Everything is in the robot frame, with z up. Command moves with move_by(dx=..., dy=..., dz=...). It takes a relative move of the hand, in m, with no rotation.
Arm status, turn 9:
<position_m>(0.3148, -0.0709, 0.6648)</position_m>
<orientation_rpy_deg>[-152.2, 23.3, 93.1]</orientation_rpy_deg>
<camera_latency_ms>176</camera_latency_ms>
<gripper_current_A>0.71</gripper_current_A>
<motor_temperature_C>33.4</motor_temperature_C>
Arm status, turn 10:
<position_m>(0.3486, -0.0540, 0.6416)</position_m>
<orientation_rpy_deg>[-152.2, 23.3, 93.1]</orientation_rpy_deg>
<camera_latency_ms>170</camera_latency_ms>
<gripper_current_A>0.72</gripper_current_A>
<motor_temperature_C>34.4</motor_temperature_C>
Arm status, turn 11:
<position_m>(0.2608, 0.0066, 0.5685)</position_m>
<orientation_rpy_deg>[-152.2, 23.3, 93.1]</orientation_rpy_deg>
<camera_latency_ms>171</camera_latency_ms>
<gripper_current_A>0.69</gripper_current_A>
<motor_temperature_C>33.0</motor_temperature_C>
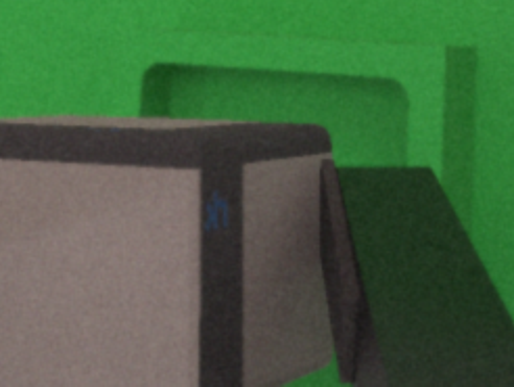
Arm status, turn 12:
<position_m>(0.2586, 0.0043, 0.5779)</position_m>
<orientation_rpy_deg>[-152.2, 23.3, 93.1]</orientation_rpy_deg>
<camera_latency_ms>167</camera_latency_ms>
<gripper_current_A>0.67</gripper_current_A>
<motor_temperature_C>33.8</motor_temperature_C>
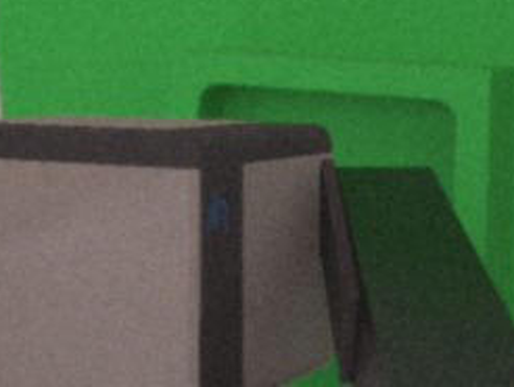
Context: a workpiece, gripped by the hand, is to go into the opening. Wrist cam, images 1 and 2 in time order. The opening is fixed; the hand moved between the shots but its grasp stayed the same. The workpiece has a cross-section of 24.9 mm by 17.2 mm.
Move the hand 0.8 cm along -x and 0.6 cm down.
move_by(dx=-0.0080, dy=0.0000, dz=-0.0060)

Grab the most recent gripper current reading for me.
0.67 A
